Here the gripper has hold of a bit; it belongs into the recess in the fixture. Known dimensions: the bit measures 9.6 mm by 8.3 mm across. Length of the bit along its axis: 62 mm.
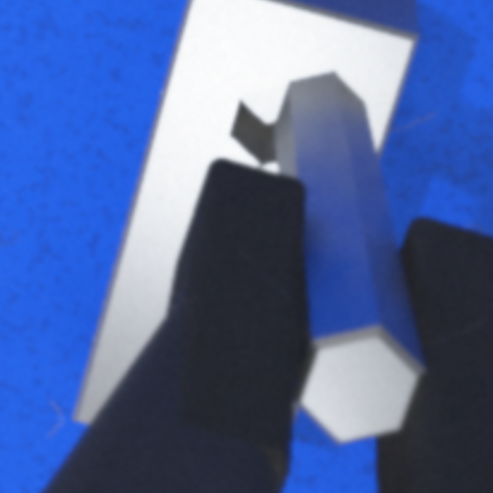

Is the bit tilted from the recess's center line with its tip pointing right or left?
Left
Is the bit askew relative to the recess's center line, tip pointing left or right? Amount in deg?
Left, 3°
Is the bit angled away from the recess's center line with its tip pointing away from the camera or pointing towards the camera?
Away
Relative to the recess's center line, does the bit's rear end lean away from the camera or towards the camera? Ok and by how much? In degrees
Towards, 5°
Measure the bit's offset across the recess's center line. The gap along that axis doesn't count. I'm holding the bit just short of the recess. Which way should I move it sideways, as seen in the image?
Left.
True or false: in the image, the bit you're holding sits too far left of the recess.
False
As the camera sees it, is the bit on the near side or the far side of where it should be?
the near side
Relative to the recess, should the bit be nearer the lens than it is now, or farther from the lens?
Farther
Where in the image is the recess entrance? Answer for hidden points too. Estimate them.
(273,125)
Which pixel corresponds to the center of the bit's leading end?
(319,111)
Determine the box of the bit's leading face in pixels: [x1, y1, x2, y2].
[281, 75, 357, 146]
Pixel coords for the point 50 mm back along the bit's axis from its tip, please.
(349,318)
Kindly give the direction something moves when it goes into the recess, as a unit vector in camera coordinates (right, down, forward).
[0.00, -0.33, 0.94]
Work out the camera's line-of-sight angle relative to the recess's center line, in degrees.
24°
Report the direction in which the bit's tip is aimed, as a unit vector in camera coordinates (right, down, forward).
[-0.06, -0.25, 0.97]
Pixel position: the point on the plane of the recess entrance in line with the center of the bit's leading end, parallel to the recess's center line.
(320,105)
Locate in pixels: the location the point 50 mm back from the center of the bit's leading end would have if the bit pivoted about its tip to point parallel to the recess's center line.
(308,366)
